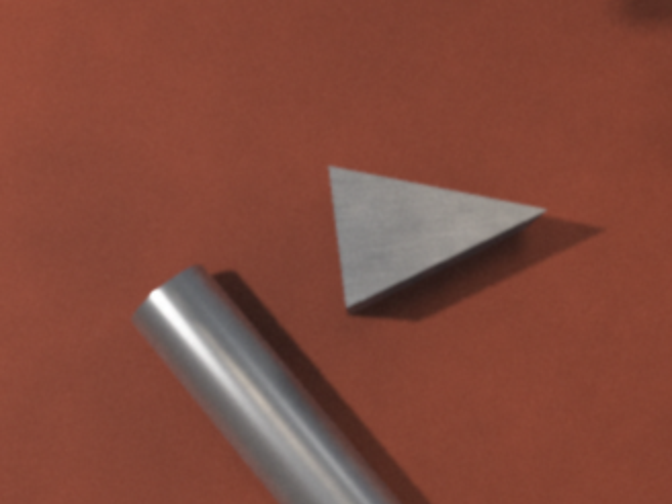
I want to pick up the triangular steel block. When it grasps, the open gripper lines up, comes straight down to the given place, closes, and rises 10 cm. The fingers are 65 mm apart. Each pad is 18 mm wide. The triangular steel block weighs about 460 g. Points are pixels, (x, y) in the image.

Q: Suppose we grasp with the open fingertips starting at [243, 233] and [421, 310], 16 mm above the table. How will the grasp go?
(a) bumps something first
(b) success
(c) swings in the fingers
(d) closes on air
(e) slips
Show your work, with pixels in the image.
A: Way in: clear.
The fingers overlap it by 23 mm from their tips.
They meet a corner or a slope.
That's too steep for friction to hold.
Answer: e
